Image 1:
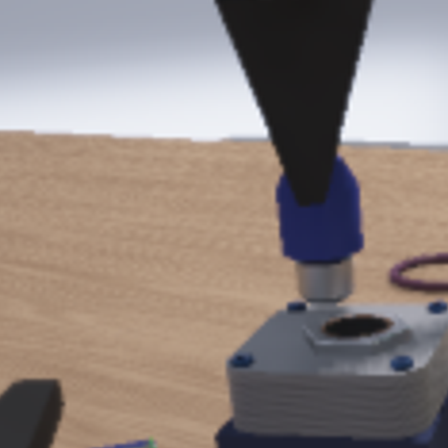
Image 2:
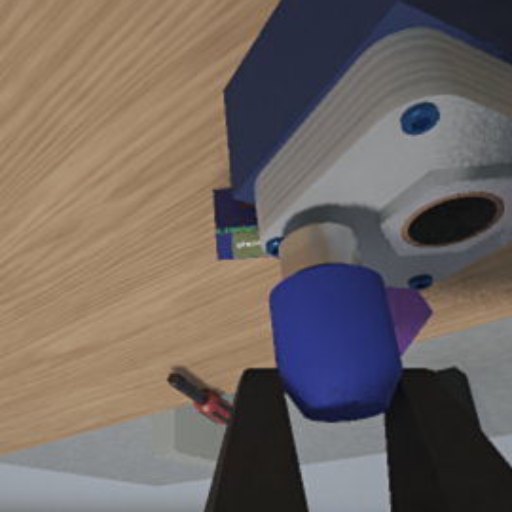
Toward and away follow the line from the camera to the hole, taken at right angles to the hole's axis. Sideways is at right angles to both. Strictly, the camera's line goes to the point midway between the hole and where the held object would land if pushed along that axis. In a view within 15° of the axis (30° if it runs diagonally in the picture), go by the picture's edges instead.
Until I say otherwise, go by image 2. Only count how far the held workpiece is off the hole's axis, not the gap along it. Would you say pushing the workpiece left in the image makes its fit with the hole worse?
Yes
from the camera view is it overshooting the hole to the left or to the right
to the left
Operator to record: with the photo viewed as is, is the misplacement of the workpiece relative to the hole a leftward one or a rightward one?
Leftward
